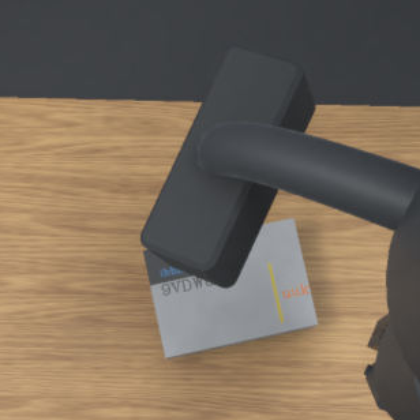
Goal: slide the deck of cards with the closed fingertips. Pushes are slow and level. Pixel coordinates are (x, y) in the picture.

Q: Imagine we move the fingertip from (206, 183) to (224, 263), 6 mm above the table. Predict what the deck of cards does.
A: It slides along with almost no turn.
